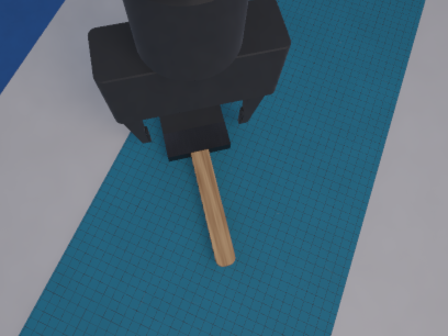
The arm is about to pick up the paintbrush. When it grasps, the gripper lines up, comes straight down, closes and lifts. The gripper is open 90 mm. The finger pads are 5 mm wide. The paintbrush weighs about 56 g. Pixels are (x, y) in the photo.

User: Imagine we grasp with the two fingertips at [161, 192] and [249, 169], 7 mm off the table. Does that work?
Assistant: Yes.
